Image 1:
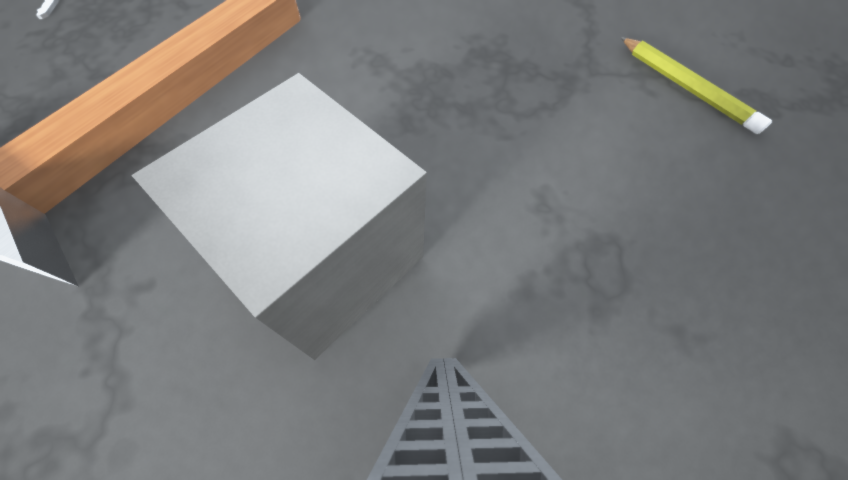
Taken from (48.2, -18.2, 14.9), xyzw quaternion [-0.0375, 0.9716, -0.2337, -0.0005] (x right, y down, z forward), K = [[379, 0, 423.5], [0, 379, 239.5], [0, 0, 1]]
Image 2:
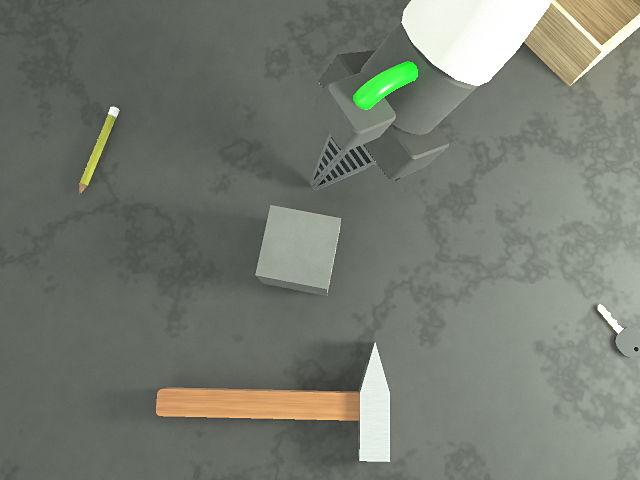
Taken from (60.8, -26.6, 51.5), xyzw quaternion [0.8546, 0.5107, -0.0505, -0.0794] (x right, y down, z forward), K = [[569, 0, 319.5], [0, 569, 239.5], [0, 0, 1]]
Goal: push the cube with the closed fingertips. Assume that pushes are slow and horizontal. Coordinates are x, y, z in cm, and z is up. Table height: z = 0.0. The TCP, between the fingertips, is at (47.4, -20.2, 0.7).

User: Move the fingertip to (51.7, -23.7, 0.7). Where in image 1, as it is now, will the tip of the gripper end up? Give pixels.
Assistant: (340, 270)

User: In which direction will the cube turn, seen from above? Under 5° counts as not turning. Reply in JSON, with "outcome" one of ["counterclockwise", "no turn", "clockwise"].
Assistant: {"outcome": "no turn"}

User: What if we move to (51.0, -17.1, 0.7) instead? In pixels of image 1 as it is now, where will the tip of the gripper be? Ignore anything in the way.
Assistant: (327, 463)

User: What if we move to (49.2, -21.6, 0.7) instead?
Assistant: (396, 326)

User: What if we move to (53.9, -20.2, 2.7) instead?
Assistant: (241, 344)

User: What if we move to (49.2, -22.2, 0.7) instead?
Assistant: (397, 312)
